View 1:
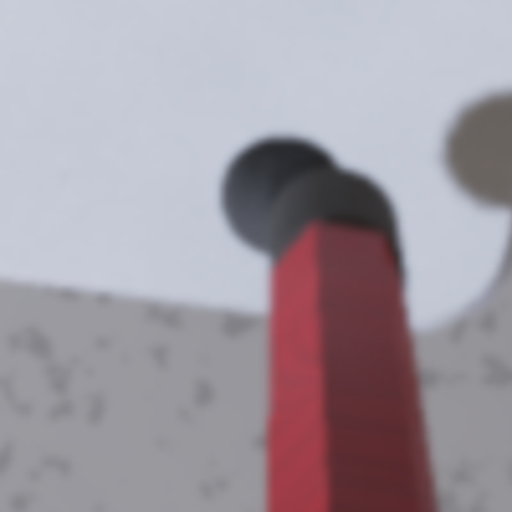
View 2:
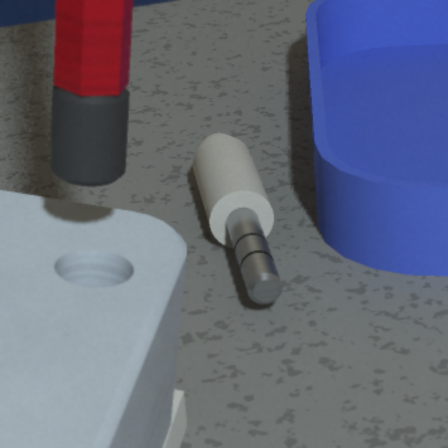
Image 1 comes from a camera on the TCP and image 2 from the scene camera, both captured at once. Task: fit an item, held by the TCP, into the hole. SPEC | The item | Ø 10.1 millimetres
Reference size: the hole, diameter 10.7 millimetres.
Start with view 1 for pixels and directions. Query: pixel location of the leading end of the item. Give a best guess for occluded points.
(333, 225)

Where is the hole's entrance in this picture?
(284, 197)

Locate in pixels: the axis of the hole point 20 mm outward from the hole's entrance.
(271, 286)

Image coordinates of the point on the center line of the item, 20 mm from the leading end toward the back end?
(340, 320)

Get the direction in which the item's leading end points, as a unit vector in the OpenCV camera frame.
[-0.04, -0.22, 0.98]

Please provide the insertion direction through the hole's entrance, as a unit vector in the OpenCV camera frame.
[0.01, -0.23, 0.97]

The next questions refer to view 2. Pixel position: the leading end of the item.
(87, 175)

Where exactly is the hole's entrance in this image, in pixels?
(94, 268)

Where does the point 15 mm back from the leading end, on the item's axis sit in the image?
(92, 69)

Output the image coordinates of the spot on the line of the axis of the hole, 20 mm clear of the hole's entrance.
(102, 135)

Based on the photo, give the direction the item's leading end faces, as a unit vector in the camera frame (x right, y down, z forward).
[-0.13, 0.89, 0.44]

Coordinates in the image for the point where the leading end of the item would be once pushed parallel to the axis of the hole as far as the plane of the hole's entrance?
(83, 251)

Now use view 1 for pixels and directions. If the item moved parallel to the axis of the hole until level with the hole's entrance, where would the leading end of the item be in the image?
(337, 175)

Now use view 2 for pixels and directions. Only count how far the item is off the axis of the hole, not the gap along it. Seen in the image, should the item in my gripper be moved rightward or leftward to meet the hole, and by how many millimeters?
Rightward, 2 mm

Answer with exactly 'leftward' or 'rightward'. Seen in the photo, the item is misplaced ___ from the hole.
leftward

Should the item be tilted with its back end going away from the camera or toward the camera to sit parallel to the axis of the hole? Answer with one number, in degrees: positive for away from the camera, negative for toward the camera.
-3

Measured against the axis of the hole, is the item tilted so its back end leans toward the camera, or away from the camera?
Away

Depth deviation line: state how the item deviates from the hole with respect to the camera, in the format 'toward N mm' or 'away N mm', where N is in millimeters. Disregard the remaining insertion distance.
away 4 mm

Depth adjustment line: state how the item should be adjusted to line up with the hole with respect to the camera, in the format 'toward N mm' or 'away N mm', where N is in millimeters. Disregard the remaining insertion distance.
toward 4 mm

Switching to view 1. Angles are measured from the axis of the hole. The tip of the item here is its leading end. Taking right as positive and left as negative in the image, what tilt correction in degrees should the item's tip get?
3°
